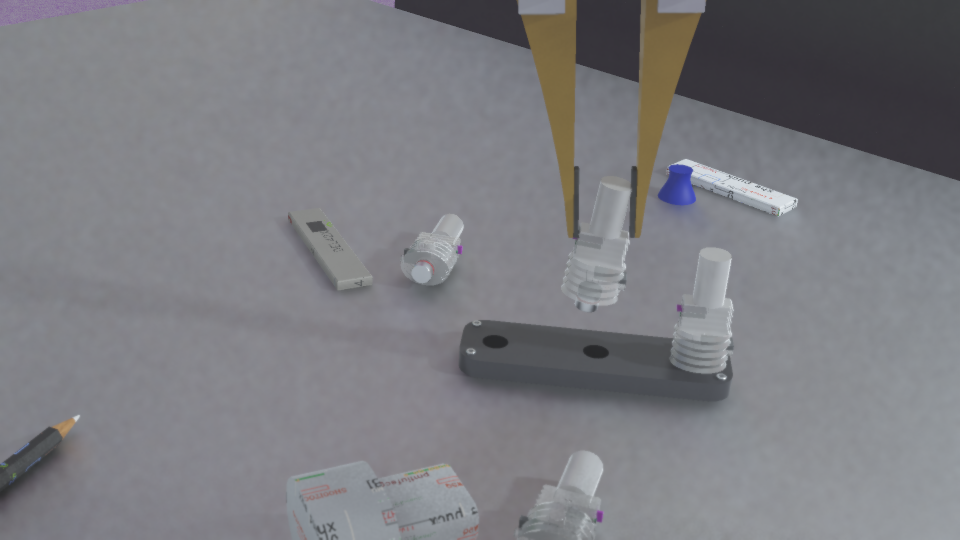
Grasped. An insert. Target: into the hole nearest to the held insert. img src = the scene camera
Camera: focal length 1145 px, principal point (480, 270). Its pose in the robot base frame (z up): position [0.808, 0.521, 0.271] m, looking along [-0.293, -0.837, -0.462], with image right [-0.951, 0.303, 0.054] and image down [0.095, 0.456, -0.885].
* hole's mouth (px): (595, 351)
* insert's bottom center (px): (586, 306)
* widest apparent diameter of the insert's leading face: 22 px
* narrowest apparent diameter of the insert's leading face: 11 px
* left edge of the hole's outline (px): (582, 350)
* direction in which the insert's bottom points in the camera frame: [-0.16, 0.85, 0.49]
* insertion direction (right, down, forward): [-0.05, 0.89, 0.46]
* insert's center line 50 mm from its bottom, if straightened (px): (597, 200)
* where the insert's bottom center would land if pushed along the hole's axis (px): (580, 351)

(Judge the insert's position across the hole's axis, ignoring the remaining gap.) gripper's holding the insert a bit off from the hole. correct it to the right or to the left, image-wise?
to the right

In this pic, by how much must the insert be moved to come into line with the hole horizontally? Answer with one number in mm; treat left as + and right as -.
-6.5 mm

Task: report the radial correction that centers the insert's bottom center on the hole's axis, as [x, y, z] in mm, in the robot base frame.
[-6.5, 1.6, 0.0]

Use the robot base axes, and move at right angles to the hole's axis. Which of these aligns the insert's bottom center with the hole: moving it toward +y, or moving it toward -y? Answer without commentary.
+y

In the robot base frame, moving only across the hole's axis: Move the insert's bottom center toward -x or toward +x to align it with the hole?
-x

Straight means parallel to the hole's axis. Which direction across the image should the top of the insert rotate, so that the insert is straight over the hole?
Left

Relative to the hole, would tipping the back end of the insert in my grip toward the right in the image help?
No

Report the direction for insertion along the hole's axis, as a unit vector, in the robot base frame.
[0.00, 0.00, -1.00]

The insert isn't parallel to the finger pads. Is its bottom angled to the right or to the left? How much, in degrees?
left, 11°

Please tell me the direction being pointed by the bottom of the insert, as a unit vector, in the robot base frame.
[0.09, -0.07, -0.99]

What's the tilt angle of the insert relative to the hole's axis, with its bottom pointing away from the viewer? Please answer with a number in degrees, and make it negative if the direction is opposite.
1

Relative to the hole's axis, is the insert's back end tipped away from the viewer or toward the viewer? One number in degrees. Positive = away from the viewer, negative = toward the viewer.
-1
